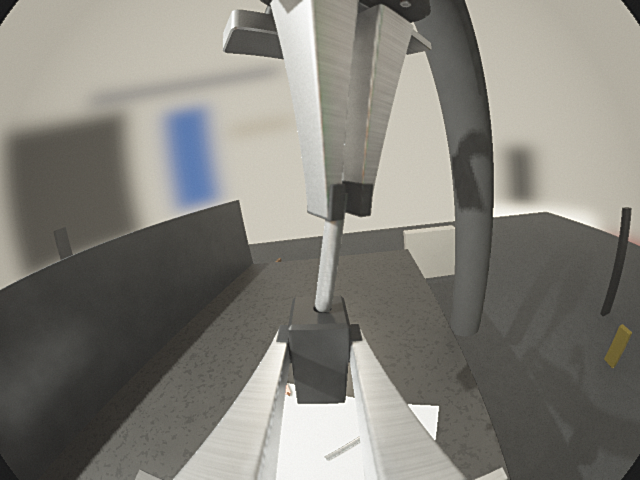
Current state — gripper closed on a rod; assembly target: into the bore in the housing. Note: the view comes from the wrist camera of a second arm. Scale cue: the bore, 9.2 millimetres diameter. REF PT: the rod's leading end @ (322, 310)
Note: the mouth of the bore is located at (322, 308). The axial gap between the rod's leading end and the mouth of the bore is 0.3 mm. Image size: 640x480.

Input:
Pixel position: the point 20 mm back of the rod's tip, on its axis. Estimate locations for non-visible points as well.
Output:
(327, 277)
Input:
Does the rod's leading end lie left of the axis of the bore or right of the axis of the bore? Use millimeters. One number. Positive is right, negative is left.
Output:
0.2
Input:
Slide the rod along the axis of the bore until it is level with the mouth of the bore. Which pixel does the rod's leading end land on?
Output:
(322, 311)
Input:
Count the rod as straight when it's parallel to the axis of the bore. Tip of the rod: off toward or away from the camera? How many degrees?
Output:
Away, 3°
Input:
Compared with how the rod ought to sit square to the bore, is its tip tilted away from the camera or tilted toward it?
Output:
Away from the camera
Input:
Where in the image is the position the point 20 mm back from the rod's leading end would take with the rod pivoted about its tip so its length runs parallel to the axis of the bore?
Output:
(322, 276)
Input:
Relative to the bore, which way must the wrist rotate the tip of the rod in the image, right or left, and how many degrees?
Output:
Right, 7 degrees
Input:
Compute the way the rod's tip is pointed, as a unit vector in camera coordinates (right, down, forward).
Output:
[-0.11, 0.95, 0.30]
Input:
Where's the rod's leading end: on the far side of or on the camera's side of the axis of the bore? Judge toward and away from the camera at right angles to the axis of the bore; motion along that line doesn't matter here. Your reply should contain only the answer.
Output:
camera's side
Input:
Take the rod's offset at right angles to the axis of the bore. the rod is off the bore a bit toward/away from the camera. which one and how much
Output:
toward, 3.3 mm
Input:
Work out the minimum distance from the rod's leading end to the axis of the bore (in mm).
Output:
3.3
